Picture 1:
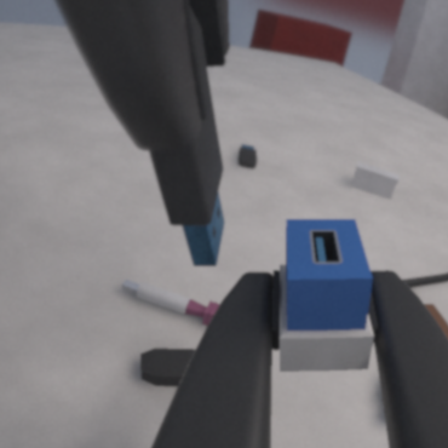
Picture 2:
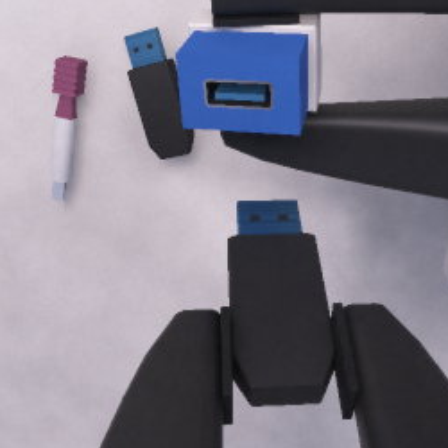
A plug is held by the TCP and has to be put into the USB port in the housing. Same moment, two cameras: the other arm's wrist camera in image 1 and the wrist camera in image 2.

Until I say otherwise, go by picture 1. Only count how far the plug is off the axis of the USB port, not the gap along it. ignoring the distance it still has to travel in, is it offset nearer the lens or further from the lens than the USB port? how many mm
nearer the lens, 5 mm

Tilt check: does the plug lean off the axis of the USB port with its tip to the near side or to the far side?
far side

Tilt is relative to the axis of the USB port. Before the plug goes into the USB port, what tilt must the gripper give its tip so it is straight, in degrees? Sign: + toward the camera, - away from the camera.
+14°

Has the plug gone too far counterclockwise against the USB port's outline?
No

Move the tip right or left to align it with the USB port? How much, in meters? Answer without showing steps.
right, 0.023 m

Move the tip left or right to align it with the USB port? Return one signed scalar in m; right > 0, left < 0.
0.023

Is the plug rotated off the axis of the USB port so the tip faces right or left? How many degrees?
right, 4°

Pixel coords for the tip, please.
(209, 243)

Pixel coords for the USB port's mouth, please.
(325, 246)

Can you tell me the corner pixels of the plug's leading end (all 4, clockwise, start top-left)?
(203, 222), (225, 222), (216, 267), (193, 267)

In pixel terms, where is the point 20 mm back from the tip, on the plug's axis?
(190, 159)

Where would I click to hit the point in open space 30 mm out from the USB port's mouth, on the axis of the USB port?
(331, 103)

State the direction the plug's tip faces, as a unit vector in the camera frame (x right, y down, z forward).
[0.07, 0.78, 0.62]

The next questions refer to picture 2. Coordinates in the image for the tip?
(266, 208)

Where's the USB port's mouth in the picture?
(238, 94)

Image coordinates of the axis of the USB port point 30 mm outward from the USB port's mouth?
(195, 176)

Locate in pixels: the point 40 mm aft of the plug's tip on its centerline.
(283, 365)

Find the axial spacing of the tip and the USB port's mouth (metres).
0.004 m

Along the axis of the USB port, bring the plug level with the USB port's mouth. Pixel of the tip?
(270, 198)

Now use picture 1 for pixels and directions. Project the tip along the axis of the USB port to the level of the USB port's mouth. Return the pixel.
(211, 260)
